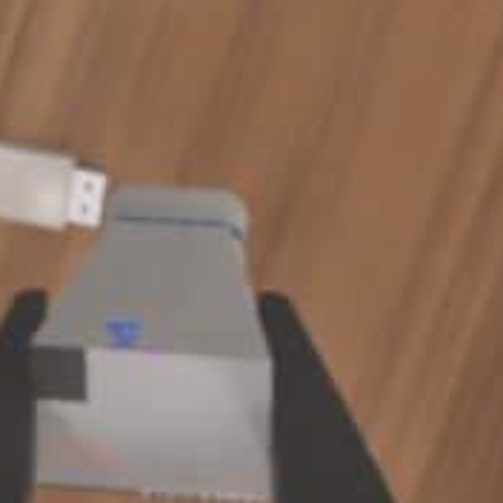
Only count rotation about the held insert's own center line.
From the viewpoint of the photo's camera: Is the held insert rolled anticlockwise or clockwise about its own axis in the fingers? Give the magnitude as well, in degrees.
anticlockwise, 1°
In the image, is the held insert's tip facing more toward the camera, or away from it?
away
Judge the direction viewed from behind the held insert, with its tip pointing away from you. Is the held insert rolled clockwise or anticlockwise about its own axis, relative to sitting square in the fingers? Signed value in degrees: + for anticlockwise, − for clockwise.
1
